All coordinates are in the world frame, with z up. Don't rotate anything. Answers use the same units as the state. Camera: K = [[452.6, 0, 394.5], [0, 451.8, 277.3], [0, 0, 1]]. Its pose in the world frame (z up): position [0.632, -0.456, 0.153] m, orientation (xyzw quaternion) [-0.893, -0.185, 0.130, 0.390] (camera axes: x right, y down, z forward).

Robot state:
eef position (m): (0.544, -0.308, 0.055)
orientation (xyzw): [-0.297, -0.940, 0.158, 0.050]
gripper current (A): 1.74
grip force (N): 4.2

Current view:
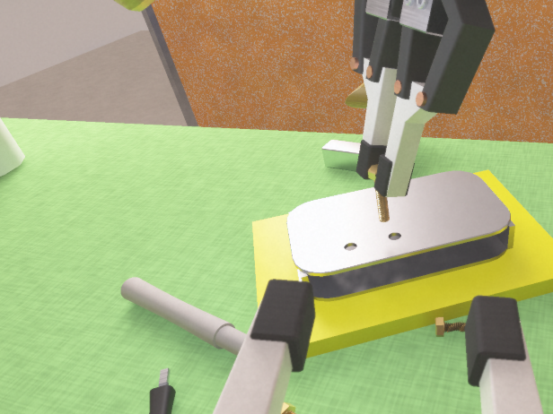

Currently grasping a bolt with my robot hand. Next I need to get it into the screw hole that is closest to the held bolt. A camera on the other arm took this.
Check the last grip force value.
4.2 N
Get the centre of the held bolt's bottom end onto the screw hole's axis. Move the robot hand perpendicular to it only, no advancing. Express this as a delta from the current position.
(0.004, 0.001, 0.000)
